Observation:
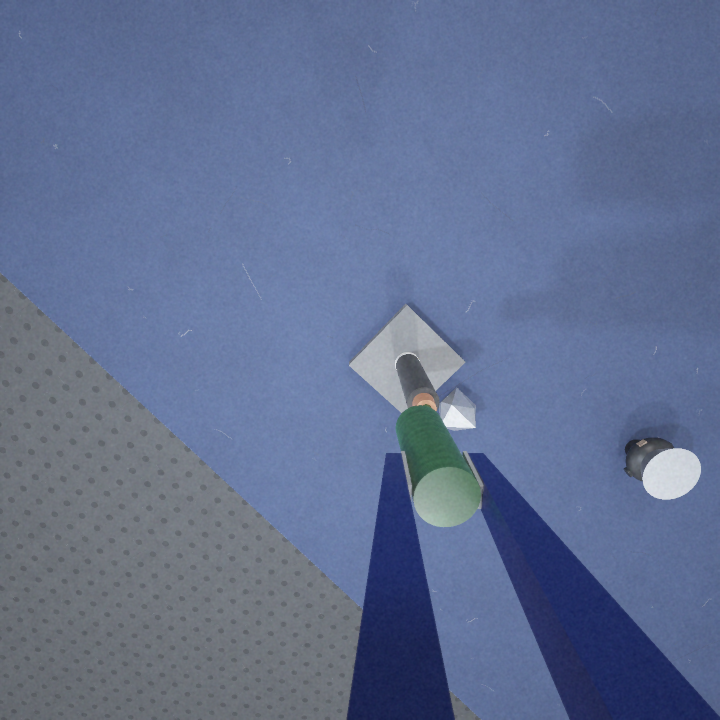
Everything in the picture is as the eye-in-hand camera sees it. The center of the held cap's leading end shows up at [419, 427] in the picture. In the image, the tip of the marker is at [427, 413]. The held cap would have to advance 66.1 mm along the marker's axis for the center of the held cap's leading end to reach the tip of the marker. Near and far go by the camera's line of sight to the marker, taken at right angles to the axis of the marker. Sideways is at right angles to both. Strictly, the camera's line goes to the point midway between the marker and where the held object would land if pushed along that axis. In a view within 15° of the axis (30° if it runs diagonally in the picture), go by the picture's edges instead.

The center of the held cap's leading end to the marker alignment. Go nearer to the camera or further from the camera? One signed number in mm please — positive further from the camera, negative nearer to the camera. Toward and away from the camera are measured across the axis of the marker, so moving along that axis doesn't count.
25.6
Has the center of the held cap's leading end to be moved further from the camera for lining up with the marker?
yes
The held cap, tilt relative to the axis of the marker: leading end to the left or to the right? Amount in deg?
1 degree left
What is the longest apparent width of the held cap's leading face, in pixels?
47
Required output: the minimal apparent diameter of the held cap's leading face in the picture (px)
43
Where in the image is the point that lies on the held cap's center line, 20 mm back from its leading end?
[429, 452]
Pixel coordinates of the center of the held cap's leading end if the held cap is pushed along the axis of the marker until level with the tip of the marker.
[401, 374]
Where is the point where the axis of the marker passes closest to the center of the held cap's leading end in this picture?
[455, 480]
